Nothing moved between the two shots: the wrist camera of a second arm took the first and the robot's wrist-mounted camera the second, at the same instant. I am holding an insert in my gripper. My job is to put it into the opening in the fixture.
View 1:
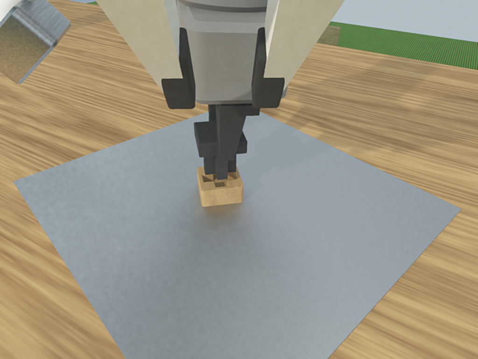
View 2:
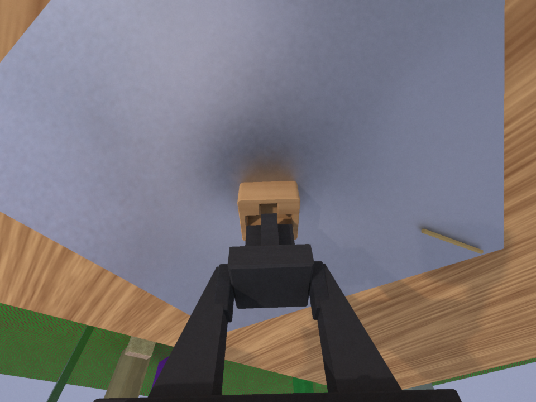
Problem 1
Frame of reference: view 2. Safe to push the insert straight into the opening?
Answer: Yes. It's lined up and straight, so slide it straight in.
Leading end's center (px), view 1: (219, 170)
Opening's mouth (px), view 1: (219, 176)
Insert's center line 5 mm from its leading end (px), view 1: (219, 165)
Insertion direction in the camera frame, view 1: [-0.02, 0.80, 0.60]
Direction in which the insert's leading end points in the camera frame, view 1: [-0.02, 0.80, 0.59]
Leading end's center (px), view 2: (269, 229)
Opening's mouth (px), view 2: (269, 221)
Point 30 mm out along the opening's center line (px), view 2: (270, 268)
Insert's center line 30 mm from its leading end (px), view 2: (271, 280)
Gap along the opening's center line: 6 mm
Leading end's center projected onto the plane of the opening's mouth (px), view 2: (269, 222)
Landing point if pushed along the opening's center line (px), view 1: (220, 176)

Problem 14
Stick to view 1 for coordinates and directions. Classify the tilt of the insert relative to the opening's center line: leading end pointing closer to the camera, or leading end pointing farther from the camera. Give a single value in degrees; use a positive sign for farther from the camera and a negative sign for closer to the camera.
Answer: 0
